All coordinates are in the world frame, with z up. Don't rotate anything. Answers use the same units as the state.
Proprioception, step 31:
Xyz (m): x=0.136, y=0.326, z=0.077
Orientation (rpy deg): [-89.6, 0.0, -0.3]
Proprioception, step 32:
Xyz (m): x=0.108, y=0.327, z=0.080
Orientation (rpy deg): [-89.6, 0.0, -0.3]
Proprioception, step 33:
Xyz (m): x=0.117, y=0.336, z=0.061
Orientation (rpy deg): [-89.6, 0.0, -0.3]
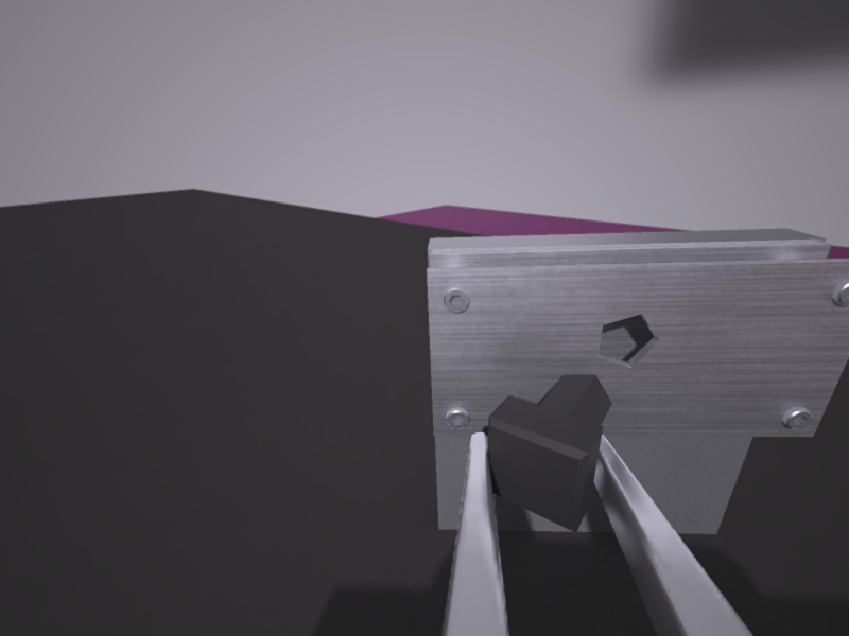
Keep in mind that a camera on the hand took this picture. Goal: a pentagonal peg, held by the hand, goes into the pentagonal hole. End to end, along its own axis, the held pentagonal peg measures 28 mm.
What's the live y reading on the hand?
0.336 m
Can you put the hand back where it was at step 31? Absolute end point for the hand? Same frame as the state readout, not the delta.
x=0.136, y=0.326, z=0.077
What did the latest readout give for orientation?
[-89.6, 0.0, -0.3]
